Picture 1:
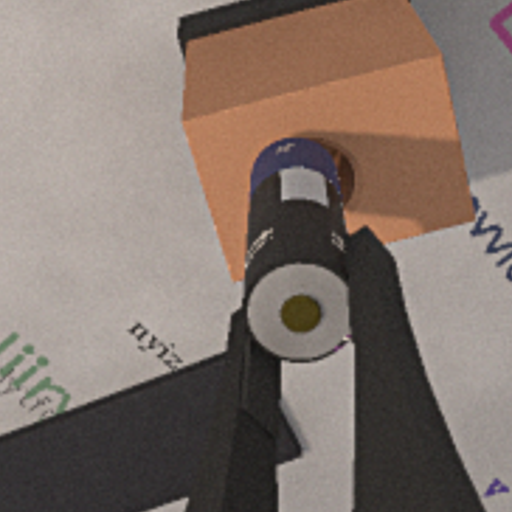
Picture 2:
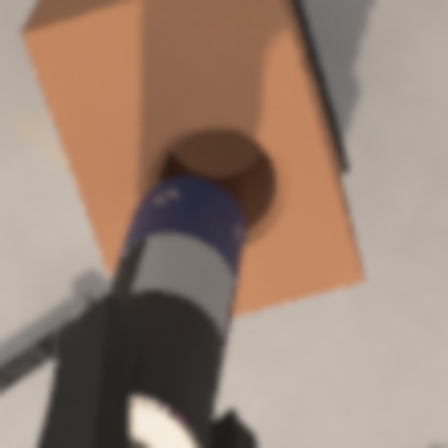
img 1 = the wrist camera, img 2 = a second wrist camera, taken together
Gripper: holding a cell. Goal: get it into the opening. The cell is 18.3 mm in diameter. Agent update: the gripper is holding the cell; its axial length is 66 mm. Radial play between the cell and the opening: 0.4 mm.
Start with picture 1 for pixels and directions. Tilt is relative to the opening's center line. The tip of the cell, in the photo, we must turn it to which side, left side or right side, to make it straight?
left

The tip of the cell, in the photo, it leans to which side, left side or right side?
right

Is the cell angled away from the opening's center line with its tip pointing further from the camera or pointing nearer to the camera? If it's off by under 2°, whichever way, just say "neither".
Further

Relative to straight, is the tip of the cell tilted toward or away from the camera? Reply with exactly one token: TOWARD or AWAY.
AWAY

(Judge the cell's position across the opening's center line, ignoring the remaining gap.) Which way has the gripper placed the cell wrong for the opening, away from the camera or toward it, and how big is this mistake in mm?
Toward the camera, 5.6 mm.
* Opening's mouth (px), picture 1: [312, 185]
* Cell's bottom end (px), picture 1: [294, 178]
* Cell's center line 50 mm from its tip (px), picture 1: [298, 273]
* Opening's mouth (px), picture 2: [218, 187]
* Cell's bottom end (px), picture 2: [188, 229]
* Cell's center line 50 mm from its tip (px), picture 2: [145, 396]
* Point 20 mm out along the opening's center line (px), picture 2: [218, 234]
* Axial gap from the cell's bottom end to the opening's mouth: 6.7 mm
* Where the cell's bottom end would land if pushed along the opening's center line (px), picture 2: [189, 214]
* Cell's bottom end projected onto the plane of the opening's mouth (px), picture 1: [292, 165]
